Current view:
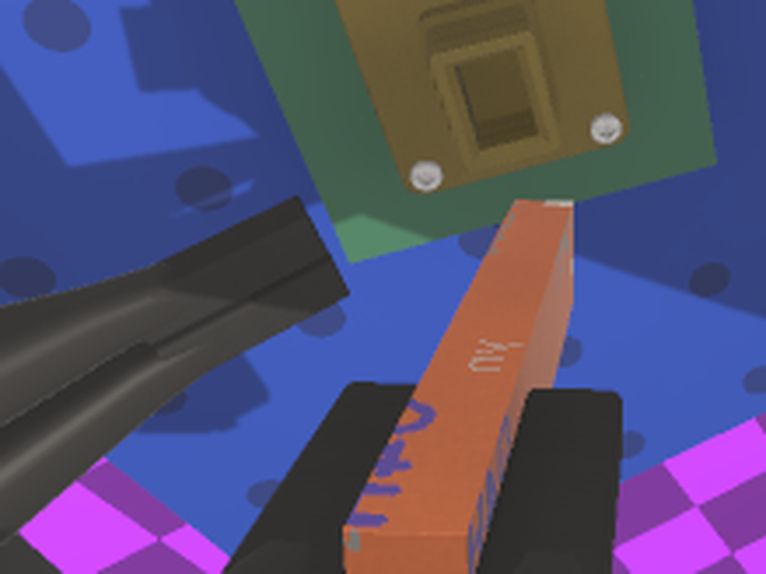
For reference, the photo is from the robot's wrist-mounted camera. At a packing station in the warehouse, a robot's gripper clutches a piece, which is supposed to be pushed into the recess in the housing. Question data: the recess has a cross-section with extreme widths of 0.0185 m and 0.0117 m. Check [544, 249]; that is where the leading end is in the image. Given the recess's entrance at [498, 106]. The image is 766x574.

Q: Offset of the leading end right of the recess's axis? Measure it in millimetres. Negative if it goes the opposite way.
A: 3

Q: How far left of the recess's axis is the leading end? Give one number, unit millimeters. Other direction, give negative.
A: -3

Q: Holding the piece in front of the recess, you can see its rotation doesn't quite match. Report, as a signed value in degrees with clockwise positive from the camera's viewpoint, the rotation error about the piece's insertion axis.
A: +12 degrees

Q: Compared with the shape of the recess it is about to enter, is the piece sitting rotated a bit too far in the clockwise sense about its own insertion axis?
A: Yes

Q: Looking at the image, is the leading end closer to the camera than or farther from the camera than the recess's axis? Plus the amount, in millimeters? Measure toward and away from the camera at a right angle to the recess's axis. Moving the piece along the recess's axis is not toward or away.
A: farther, 4 mm

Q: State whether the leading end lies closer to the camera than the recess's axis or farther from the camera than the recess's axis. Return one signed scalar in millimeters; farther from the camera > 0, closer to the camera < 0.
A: 4

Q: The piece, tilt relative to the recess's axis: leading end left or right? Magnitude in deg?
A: right, 12°

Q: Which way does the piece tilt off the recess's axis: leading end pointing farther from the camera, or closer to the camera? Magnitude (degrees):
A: farther, 18°

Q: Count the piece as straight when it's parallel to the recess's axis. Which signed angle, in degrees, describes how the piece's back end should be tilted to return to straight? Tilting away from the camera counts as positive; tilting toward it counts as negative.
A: +18°

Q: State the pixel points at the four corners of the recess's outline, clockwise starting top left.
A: [454, 70], [517, 55], [540, 139], [480, 154]

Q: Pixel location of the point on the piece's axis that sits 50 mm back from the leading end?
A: [474, 444]

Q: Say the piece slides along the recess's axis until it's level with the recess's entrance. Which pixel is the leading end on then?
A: [518, 123]
